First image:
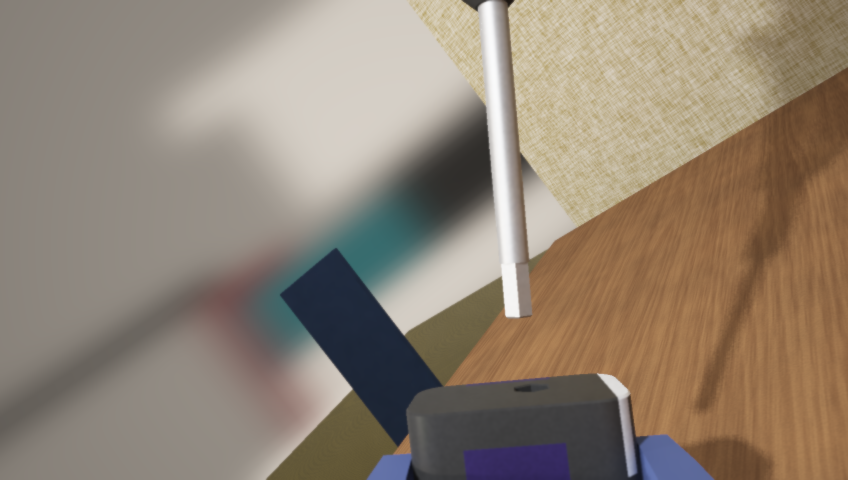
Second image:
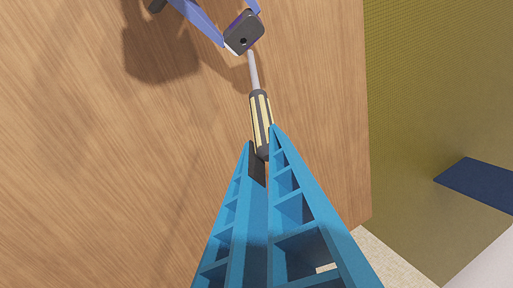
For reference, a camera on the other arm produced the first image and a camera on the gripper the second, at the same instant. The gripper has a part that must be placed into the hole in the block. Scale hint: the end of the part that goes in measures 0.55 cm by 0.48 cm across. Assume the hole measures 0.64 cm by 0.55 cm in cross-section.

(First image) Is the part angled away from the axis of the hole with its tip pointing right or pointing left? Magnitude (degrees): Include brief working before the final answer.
Tip at (518, 316)
50 mm back along its center line: (496, 48)
If it were straight, that would be at (486, 52)
The difference has a component of 10.1 px right
At about 5.4 px/mm, that's 10.1 / 5.4 = 1.9 mm
Its rear end leans asin(1.9 / 50) = 2° that way, so its tip points left
=> Left, 2°
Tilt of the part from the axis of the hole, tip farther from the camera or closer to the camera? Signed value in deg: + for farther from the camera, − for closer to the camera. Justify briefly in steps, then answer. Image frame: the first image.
Tip at (518, 316)
50 mm back along its center line: (496, 48)
If it were straight, that would be at (486, 52)
The difference has a component of 2.2 px closer to the camera
At about 1.93 px/mm, that's 2.2 / 1.93 = 1.1 mm
Its rear end leans asin(1.1 / 50) = 1° that way, so its tip points farther from the camera
=> 1
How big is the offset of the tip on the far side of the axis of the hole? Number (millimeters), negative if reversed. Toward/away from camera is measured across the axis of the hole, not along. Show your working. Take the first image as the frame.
The first image: tip at (518, 316), hole at (531, 387)
The second image: tip at (249, 52), hole at (243, 41)
Let g be the gap along the axis, d the offset away from the first image's camera, and s the offset to the right in the first image
s ≈ -0.7 mm
In the first image it looks 12.8 mm out along the axis: 0.98 g + 0.21 d = 12.8
In the second image it looks 9.3 mm out along the axis: 0.43 g + 0.8 d + 0.42 s = 9.3
Solving: g = 11.9 mm, d = 5.6 mm
=> 5.6
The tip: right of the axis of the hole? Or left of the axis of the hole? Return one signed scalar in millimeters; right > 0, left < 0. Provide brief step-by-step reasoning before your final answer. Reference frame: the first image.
Tip at (518, 316), hole at (531, 387)
Gap along the axis ≈ 11.9 mm
Pushed straight in, it lands at (526, 381)
Its miss has a component of 3.9 px left
Scale that way ≈ 5.66 px/mm
Offset = 3.9 / 5.66 = 0.7 mm
=> -0.7
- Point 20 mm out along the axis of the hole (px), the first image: (517, 273)
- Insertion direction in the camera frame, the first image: [0.11, 0.99, -0.05]
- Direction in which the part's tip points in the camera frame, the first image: [0.08, 1.00, -0.02]
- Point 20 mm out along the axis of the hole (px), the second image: (246, 52)
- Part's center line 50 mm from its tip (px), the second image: (256, 86)
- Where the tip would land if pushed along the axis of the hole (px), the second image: (248, 45)
